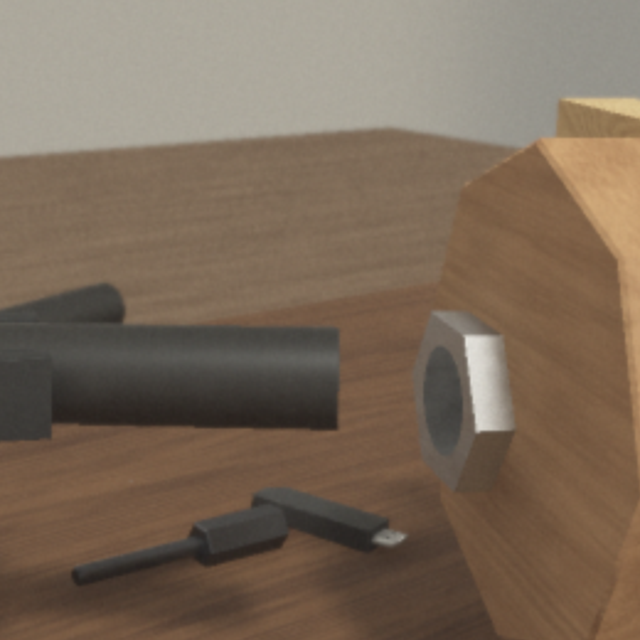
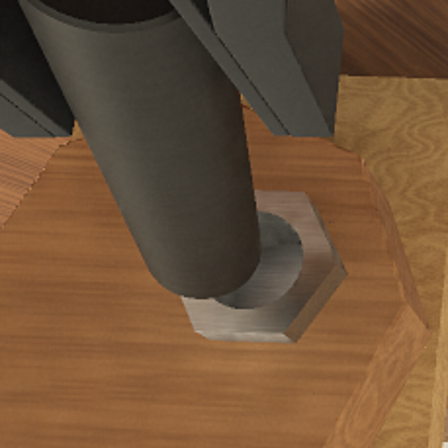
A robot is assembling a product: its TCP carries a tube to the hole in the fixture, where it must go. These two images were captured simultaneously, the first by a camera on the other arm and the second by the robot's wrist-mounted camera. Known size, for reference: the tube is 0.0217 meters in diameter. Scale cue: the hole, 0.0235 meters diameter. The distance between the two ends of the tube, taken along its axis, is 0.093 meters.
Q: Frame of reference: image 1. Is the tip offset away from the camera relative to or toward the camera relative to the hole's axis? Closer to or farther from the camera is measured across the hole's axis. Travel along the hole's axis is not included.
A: toward

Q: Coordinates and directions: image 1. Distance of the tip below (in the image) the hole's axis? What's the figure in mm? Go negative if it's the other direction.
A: -5.4

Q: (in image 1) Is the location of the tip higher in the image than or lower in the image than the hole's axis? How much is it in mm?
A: higher, 5.4 mm

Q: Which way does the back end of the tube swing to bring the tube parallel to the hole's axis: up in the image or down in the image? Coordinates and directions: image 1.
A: down

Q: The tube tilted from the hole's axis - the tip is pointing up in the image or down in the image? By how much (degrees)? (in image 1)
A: down, 3 deg

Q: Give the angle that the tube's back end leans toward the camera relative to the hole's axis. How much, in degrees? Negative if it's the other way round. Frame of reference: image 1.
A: -17

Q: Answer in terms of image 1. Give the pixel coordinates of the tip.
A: (338, 378)

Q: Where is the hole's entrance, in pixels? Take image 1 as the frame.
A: (442, 400)

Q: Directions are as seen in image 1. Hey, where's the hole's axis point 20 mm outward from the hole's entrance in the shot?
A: (352, 403)

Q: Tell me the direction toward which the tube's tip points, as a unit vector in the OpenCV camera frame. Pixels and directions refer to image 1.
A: [0.99, 0.01, -0.11]

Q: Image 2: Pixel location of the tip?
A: (203, 247)

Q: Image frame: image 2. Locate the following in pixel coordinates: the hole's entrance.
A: (250, 259)

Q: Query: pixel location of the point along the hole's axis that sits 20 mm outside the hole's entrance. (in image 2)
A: (214, 227)

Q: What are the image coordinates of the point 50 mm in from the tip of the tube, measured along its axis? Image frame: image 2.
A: (167, 129)

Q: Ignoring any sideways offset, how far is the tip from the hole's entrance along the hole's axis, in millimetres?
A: 23.2 mm

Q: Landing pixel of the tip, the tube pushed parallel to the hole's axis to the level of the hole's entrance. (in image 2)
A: (248, 283)

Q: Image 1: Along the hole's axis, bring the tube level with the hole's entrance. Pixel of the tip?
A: (443, 375)

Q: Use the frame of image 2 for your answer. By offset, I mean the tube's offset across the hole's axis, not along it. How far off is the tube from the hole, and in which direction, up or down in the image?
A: 5.6 mm down

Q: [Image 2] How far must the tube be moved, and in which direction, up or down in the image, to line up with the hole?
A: 5.6 mm up
